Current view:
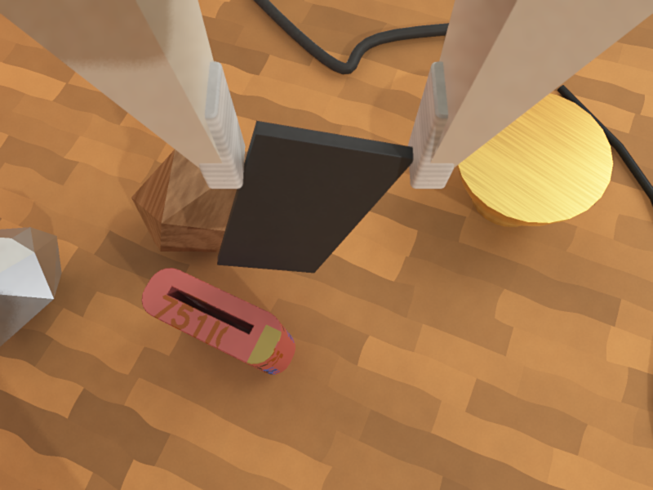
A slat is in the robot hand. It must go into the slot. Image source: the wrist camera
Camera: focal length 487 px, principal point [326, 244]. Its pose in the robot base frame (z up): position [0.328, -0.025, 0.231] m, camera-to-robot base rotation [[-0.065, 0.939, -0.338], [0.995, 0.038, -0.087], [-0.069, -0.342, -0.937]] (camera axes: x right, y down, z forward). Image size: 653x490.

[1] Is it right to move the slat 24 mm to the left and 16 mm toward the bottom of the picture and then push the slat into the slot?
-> Not yet. Swing the slat's back end 21° to the left, pivoting on its tip. Twist it 26° clockwise, as seen from its back end. Then make that move, and push it straight in.
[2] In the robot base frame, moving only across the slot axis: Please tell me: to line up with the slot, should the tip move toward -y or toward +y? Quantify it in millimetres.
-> 23 mm -y
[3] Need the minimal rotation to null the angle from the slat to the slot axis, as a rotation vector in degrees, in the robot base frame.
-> [21, 3, 0]
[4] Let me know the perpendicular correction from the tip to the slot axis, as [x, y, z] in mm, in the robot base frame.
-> [17.1, -23.0, 0.0]
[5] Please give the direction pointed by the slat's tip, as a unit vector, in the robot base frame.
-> [0.05, -0.36, -0.93]
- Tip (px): [267, 265]
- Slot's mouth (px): [209, 309]
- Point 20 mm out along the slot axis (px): [193, 297]
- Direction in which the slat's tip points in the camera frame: [-0.29, 0.36, 0.89]
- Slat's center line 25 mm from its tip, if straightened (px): [253, 243]
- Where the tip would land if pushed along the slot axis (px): [270, 271]
